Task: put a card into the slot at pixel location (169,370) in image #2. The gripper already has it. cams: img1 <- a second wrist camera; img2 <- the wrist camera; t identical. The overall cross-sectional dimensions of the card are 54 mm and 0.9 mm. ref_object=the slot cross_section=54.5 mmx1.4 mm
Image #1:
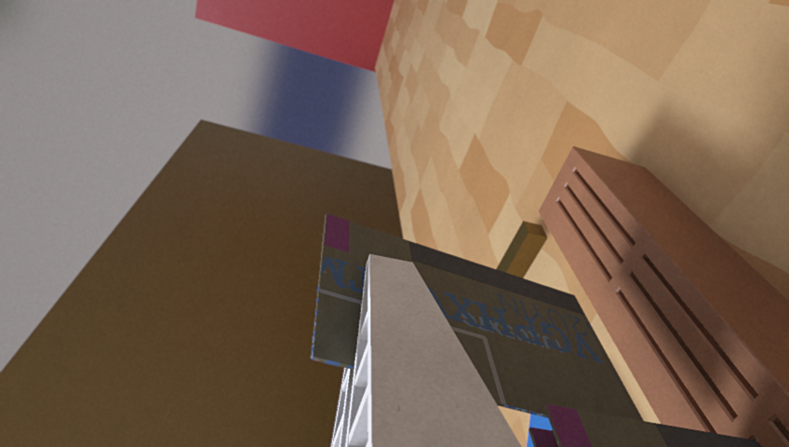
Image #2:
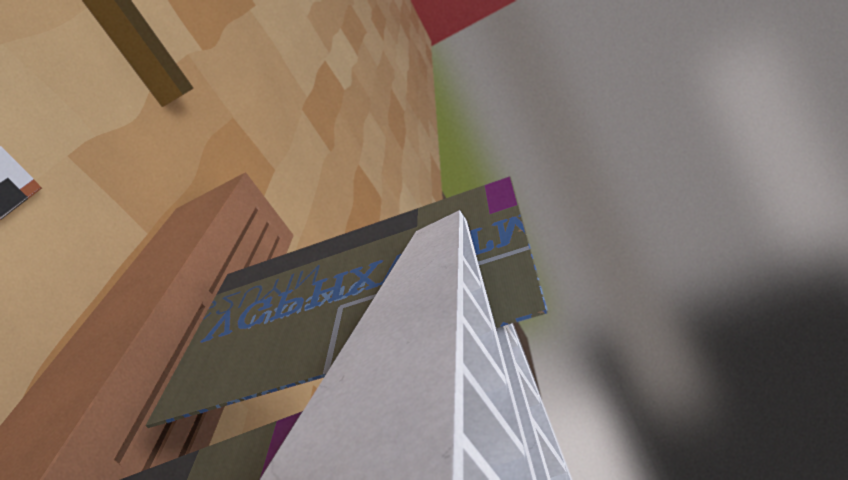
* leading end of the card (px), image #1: (608, 358)
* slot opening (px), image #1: (658, 351)
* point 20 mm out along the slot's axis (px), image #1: (597, 339)
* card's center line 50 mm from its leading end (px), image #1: (452, 312)
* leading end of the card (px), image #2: (193, 338)
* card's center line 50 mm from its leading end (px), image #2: (375, 280)
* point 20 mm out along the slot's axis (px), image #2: (229, 344)
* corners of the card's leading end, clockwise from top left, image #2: (225, 276), (226, 279), (150, 423), (147, 420)
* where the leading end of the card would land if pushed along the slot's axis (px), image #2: (153, 356)
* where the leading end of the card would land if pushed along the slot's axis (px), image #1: (647, 366)
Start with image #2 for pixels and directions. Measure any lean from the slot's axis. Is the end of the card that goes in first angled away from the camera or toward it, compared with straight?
toward
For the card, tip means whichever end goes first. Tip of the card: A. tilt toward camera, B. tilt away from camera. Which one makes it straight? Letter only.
B
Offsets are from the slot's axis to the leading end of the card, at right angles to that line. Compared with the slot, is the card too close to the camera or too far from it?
Too close
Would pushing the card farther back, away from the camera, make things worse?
No
